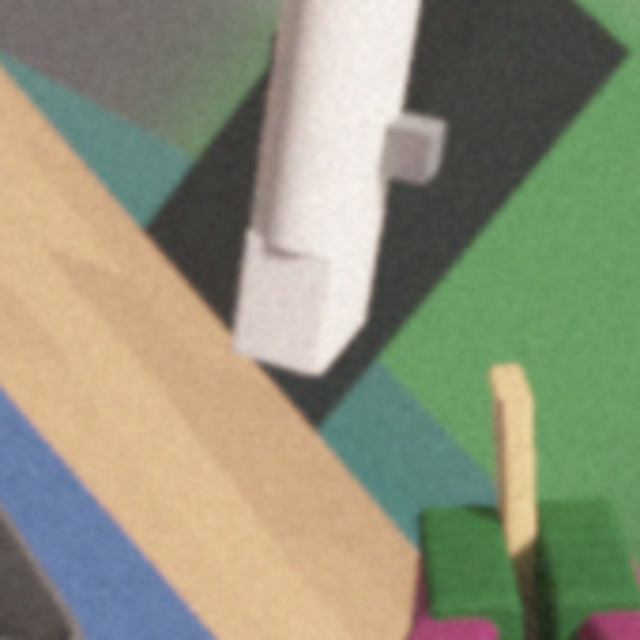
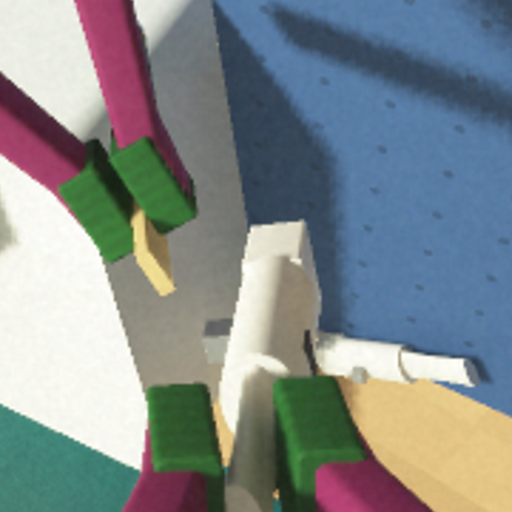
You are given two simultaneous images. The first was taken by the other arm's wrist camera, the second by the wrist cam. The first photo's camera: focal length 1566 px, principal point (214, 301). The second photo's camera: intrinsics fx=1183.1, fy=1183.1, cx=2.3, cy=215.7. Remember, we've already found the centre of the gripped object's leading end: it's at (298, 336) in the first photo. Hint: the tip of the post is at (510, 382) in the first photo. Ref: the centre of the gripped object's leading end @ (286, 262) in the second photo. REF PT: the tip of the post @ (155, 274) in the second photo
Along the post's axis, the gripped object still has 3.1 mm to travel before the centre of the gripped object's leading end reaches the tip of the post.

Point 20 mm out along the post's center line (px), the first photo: (503, 172)
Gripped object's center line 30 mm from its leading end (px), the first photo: (344, 38)
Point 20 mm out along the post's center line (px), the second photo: (163, 339)
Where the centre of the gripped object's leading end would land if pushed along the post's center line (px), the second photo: (283, 253)
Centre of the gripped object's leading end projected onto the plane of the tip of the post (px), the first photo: (300, 366)
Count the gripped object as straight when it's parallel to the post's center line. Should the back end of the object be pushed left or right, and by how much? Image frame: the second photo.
Right, 13°
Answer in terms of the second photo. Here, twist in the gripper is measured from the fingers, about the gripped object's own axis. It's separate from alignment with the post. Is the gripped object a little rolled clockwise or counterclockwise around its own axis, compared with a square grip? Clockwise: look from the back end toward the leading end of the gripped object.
Counterclockwise
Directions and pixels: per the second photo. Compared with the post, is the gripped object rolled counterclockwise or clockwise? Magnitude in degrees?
Clockwise, 18°
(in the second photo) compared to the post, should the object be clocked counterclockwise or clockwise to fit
counterclockwise
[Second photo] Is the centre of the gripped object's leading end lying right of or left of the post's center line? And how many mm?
Right, 21.1 mm
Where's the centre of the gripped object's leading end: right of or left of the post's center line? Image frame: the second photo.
Right
